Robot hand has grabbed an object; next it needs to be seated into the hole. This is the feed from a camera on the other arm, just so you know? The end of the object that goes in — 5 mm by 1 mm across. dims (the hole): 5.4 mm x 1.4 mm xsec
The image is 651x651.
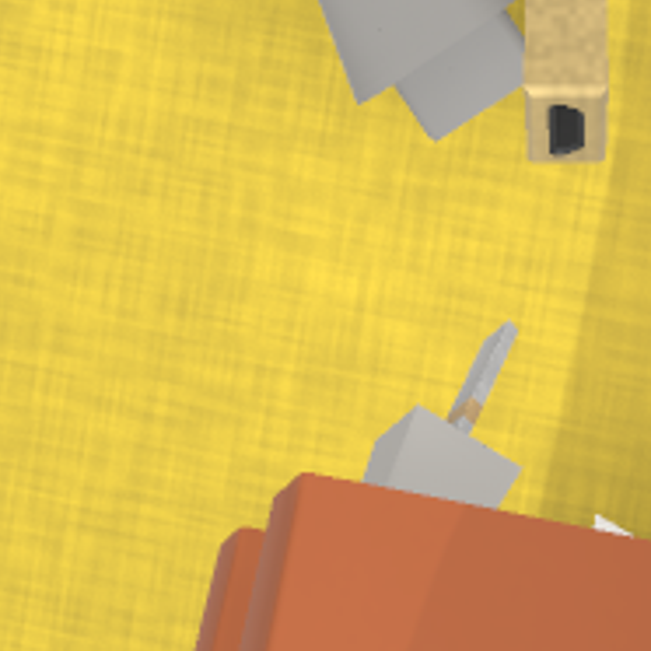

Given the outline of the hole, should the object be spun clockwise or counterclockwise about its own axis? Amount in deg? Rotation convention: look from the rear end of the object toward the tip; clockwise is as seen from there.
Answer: 21° counterclockwise
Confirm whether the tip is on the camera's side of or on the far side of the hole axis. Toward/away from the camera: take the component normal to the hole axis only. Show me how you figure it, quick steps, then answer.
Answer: Tip at x=502, y=334, hole at x=566, y=130
Gap along the axis ≈ 4.0 mm
Pushed straight in, it lands at x=504, y=270
Its miss has a component of 138.8 px away from the camera
Scale that way ≈ 7.2 px/mm
Offset = 138.8 / 7.2 = 19.3 mm
Answer: Far side
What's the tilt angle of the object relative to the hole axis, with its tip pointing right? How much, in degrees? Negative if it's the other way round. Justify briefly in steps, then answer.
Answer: Tip at x=502, y=334
10 mm back along its center line: x=428, y=490
If it were straight, that would be at x=498, y=510
The difference has a component of 70.5 px left
At about 17.52 px/mm, that's 70.5 / 17.52 = 4.0 mm
Its rear end leans asin(4.0 / 10) = 24° that way, so its tip points right
Answer: 24
